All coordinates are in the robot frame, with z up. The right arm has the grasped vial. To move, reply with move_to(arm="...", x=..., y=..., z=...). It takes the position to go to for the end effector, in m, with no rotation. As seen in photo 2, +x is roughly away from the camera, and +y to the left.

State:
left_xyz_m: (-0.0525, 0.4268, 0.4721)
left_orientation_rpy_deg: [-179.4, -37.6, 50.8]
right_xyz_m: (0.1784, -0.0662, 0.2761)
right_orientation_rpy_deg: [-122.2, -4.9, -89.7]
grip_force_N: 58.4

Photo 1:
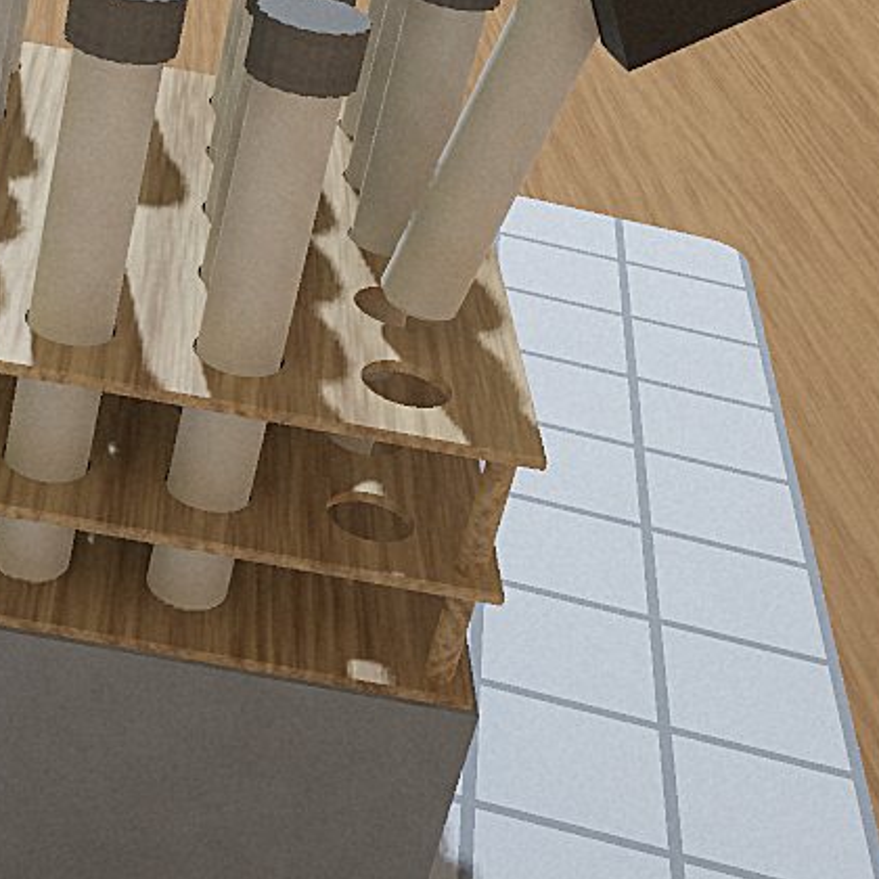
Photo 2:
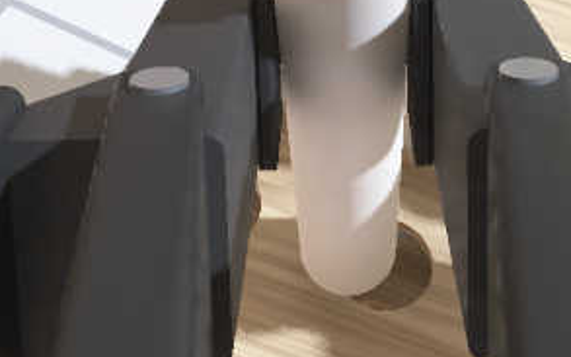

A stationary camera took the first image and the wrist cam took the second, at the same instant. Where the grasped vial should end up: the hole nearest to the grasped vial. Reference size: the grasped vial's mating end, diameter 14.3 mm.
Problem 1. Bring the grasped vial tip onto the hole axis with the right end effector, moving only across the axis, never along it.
move_to(arm="right", x=0.1787, y=-0.0718, z=0.2761)
